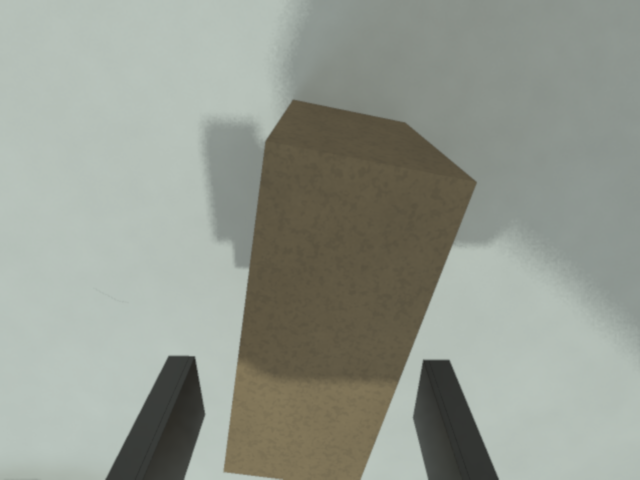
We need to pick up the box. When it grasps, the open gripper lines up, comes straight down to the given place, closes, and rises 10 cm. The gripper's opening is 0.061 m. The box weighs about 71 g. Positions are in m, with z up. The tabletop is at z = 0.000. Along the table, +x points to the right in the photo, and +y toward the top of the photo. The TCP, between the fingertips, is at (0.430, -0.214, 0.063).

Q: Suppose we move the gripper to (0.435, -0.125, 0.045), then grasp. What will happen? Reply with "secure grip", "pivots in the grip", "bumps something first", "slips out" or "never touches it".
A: never touches it

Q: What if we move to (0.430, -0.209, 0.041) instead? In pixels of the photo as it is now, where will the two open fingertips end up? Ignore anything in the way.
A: (218, 319) and (403, 321)
